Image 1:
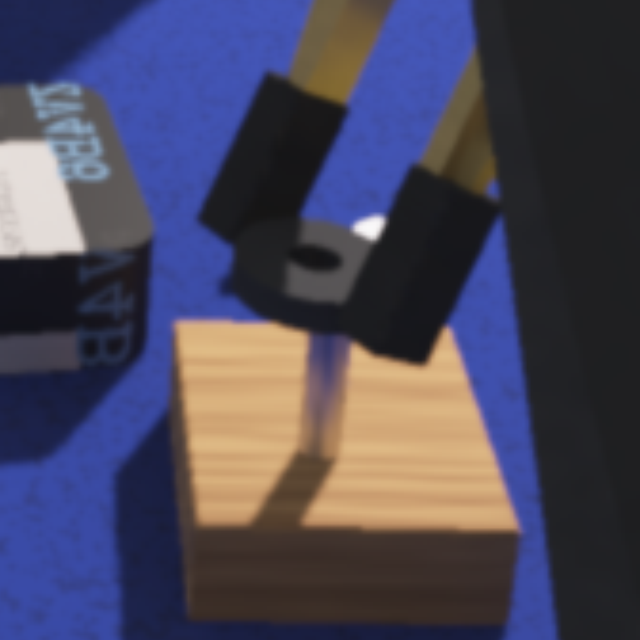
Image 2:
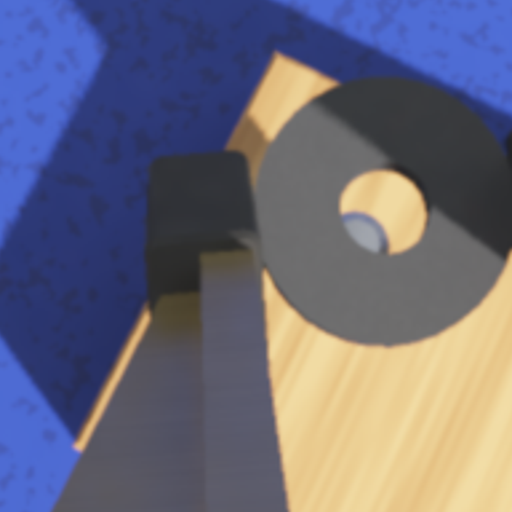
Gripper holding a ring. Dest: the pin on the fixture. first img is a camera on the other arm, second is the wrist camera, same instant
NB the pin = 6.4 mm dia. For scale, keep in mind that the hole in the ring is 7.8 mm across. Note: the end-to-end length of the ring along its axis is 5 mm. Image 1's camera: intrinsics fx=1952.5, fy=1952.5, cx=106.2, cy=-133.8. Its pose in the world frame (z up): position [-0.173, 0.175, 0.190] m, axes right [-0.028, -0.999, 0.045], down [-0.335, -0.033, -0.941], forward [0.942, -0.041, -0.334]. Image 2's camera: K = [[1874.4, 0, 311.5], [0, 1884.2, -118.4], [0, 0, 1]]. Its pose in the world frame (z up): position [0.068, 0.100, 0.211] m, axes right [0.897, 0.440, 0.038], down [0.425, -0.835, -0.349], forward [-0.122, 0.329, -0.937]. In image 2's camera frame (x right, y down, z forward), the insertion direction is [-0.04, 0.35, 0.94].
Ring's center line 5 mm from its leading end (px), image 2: (385, 208)
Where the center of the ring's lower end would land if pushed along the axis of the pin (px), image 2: (380, 217)
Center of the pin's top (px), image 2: (355, 244)
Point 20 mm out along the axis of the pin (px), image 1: (345, 177)
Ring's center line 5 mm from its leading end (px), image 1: (315, 260)
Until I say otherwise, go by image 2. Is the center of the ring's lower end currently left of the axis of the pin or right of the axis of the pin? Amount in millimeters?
Right, 2.3 mm
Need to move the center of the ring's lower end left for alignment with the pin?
Yes
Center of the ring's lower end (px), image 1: (310, 291)
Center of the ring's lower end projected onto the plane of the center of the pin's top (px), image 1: (309, 298)
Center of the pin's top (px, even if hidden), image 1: (333, 303)
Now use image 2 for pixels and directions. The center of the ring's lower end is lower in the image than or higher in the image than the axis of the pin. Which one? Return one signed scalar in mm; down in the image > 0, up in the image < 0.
-2.4
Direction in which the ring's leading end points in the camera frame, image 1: [-0.10, 0.94, 0.31]
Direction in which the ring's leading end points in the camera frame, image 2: [-0.03, 0.30, 0.95]
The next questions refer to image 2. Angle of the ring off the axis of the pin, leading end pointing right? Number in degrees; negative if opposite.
0
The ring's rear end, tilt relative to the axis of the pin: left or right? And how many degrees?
0°
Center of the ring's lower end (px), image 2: (381, 215)
